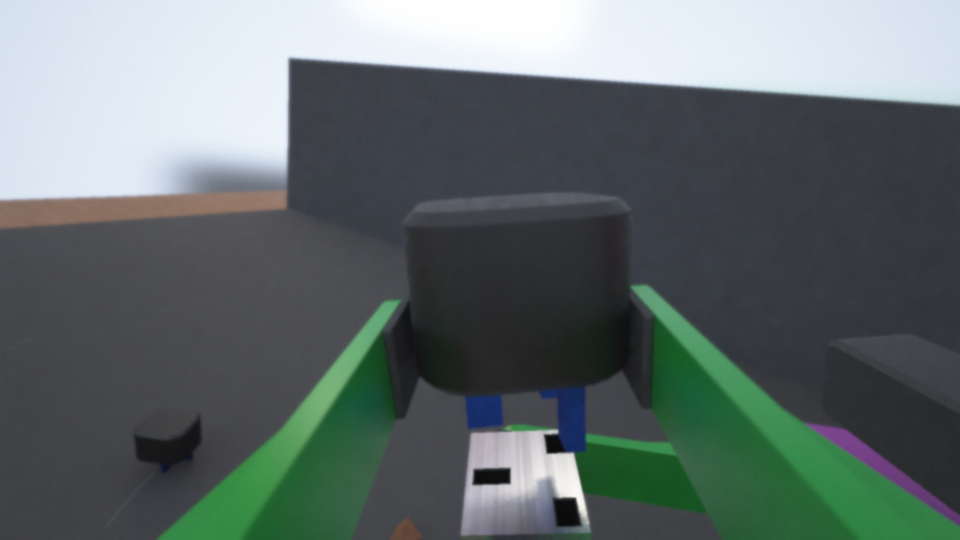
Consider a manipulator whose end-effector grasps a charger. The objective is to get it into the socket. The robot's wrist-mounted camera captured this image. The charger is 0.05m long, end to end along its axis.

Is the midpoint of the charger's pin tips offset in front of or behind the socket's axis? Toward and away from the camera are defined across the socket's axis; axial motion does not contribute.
In front
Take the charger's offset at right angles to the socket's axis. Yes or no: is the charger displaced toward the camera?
Yes
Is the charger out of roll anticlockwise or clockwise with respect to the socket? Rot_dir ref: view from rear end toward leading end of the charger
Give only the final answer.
Anticlockwise
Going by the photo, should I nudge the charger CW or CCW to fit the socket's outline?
Nudge it 8° CW.
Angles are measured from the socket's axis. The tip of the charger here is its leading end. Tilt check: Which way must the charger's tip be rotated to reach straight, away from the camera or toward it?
The tip must be rotated 6° away from the camera.
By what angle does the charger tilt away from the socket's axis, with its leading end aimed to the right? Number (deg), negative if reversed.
-1
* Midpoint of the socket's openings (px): (521, 475)
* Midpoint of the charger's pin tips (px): (517, 420)
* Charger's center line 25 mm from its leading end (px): (512, 316)
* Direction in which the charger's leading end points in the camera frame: [0.06, 0.98, 0.21]
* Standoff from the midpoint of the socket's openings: 18.2 mm
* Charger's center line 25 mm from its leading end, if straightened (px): (510, 321)
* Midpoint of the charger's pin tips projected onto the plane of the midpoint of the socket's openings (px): (521, 483)
